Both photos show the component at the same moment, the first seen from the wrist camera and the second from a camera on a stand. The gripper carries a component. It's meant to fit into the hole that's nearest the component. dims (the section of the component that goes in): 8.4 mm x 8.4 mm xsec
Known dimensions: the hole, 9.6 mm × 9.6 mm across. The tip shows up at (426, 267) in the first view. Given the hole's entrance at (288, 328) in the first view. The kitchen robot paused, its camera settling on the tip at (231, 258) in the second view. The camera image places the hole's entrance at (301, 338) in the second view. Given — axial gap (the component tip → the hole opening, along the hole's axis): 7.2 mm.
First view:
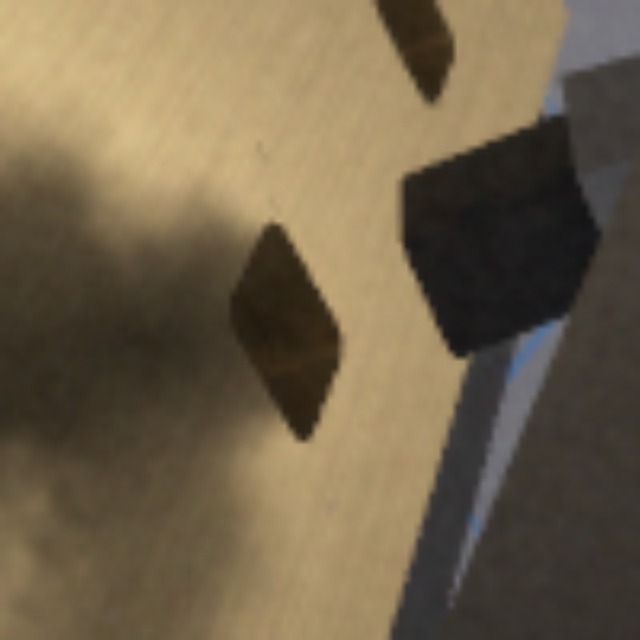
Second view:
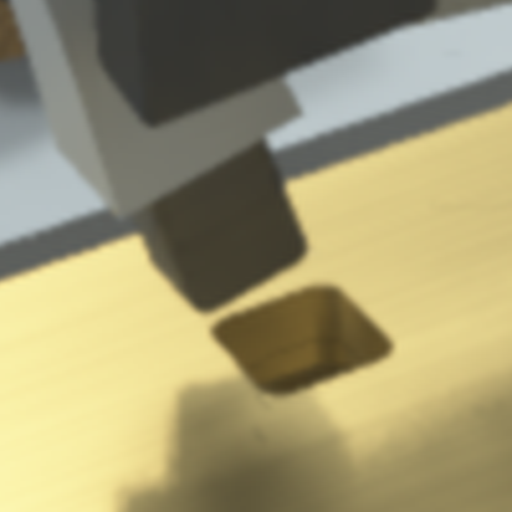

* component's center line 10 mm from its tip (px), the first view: (590, 202)
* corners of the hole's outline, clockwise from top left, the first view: (272, 208), (348, 341), (305, 456), (222, 314)
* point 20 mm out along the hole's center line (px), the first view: (612, 224)
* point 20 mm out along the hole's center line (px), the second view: (287, 78)
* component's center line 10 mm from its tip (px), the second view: (181, 137)
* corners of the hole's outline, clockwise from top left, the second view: (200, 324), (331, 277), (404, 353), (270, 403)
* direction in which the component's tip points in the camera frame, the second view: [0.25, 0.78, 0.58]
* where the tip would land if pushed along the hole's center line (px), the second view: (237, 348)
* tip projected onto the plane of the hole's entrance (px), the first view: (317, 302)

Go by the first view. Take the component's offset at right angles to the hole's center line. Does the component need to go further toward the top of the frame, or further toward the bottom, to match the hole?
Further toward the bottom

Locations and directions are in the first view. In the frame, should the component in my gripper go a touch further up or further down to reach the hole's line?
down

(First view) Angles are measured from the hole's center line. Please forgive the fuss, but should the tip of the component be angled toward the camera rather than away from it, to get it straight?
No

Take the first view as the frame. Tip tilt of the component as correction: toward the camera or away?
As correction, the tip should be tilted 14° away from the camera.

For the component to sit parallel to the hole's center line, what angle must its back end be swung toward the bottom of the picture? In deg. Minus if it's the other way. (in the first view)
4

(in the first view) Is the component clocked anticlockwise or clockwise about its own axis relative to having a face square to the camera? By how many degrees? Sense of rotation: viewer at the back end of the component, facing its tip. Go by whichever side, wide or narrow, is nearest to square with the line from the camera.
anticlockwise, 27°

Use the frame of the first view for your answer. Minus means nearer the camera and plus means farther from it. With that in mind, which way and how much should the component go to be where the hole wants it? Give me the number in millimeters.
-4.1 mm

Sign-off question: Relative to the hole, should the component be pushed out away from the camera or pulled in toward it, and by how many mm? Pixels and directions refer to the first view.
In toward the camera, 4.1 mm
